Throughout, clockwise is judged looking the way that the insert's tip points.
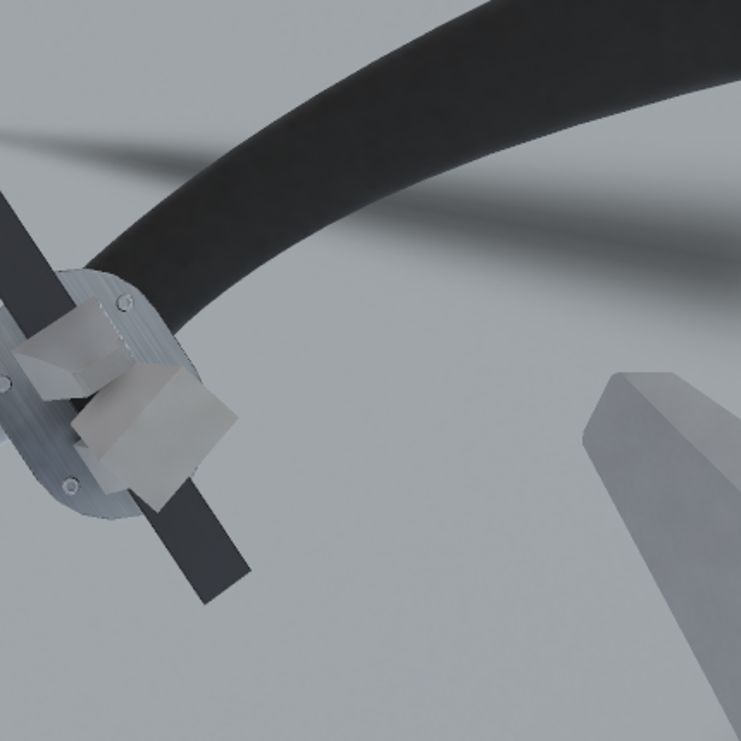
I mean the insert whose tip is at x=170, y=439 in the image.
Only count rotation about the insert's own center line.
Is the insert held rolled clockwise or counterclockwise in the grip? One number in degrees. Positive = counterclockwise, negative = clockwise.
-14.3

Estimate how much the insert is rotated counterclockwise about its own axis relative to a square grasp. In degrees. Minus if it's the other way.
-14.3
